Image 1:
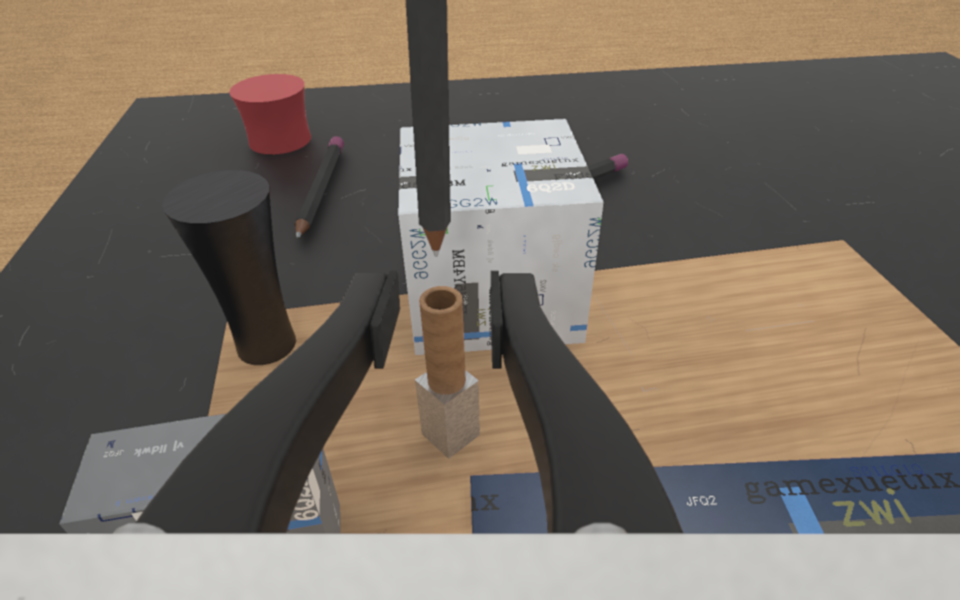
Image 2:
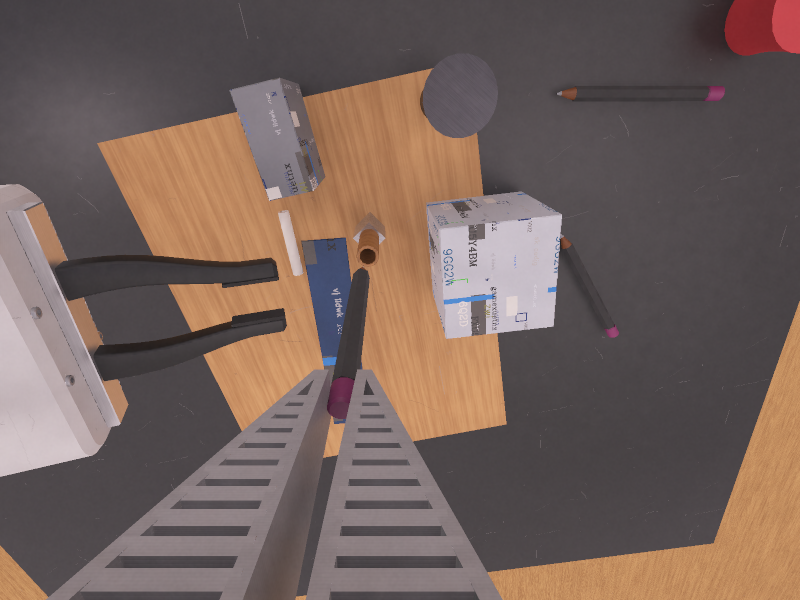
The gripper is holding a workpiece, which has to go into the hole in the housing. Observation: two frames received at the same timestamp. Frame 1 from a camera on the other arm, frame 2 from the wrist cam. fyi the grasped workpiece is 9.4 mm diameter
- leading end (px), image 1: [436, 256]
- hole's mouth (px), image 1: [440, 298]
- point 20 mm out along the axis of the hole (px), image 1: [436, 248]
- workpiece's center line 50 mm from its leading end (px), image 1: [430, 95]
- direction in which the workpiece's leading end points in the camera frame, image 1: [-0.02, 0.75, 0.67]
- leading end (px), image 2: [362, 267]
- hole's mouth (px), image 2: [367, 256]
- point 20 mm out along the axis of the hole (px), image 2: [366, 268]
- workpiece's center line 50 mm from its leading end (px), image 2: [356, 309]
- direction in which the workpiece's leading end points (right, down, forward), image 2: [-0.02, -0.46, 0.89]
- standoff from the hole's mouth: 18.6 mm
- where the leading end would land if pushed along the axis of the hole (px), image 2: [364, 256]
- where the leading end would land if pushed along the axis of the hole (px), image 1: [439, 303]

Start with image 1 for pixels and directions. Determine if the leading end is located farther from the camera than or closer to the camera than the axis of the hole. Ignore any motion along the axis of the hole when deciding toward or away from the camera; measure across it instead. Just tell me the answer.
closer

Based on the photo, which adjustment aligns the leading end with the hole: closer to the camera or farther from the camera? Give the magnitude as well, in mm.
farther, 2.3 mm

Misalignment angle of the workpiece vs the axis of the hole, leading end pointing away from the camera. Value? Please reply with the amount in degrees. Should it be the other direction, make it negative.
+1

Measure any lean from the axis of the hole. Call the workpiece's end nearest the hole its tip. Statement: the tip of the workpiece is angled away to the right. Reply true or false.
false

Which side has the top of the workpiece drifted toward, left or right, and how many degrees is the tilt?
Right, 2°

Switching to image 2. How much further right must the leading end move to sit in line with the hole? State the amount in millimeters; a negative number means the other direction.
+2.3

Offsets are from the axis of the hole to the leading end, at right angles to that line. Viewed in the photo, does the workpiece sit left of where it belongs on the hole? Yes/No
Yes

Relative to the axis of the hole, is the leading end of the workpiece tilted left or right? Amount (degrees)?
right, 1 degree

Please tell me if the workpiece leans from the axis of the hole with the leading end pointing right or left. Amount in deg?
right, 1 degree
